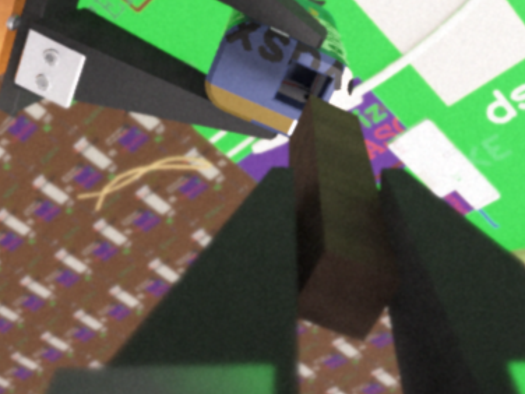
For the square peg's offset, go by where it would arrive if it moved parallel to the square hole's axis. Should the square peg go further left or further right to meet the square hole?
left
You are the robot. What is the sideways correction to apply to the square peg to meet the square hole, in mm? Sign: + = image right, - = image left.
-4.2 mm
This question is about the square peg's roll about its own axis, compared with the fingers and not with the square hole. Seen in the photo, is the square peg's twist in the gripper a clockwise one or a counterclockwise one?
It's a clockwise twist.
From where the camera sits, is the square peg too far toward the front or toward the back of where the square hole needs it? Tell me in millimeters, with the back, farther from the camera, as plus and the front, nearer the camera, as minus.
-2.2 mm
